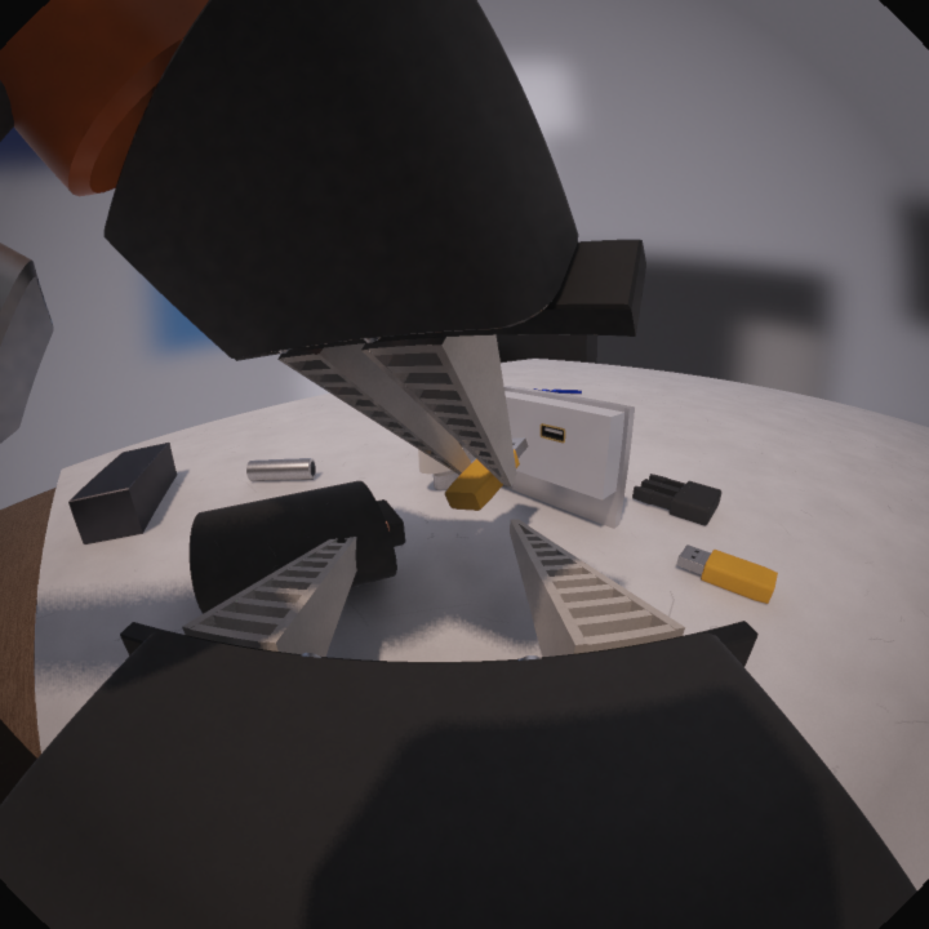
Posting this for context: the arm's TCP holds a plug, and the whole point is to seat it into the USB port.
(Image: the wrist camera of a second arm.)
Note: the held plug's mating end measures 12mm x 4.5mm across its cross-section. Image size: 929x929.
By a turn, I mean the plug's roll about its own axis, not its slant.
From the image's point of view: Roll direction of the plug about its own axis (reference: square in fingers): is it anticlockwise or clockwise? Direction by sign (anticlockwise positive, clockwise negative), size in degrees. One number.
11
